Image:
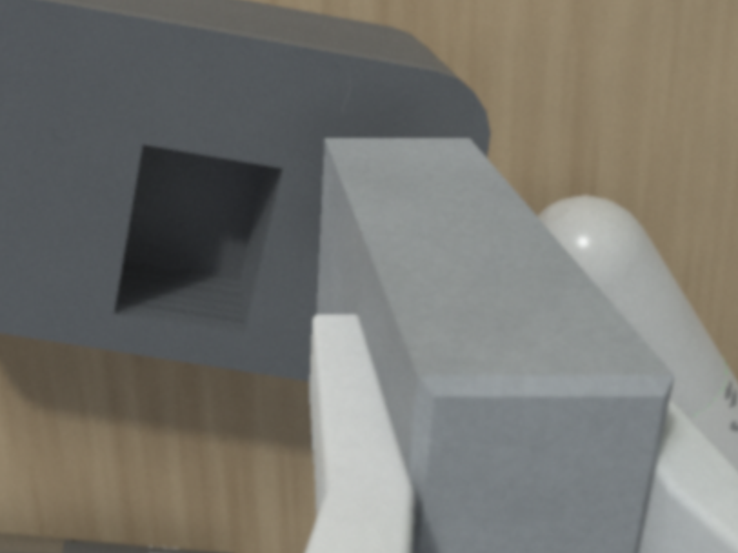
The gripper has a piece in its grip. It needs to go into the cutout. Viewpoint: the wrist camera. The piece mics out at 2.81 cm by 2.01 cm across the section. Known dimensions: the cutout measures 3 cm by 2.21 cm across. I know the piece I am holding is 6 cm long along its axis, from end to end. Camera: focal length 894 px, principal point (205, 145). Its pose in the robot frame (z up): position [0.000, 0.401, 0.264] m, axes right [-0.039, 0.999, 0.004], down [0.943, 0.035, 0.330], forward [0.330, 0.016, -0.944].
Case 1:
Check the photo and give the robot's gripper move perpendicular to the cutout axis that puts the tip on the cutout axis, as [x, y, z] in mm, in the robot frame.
[8.9, -27.8, 0.0]
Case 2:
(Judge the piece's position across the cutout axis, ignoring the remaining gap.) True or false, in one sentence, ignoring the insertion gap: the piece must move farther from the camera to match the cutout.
True, it must move farther from the camera.
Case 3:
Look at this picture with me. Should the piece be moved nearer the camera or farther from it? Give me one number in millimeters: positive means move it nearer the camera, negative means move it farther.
-1.5 mm
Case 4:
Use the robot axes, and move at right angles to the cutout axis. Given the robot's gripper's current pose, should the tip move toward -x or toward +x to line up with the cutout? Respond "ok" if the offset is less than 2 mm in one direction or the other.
+x
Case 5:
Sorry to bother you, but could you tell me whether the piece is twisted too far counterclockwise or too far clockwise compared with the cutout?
Counterclockwise
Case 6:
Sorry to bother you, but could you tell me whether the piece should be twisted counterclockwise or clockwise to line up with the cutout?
Clockwise
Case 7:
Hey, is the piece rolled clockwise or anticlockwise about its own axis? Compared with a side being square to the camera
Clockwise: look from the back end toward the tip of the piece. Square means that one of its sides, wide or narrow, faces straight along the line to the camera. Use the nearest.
Clockwise
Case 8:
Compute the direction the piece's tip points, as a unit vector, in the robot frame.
[0.00, 0.00, -1.00]
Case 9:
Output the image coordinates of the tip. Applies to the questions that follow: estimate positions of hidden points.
(388, 227)
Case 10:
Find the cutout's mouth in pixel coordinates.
(195, 243)
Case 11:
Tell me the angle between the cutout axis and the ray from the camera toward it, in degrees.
26°
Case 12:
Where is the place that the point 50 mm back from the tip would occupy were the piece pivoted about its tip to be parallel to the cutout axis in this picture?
(495, 452)
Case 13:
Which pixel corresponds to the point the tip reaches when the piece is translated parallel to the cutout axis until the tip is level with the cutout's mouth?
(374, 197)
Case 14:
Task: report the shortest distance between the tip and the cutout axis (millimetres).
29.2 mm
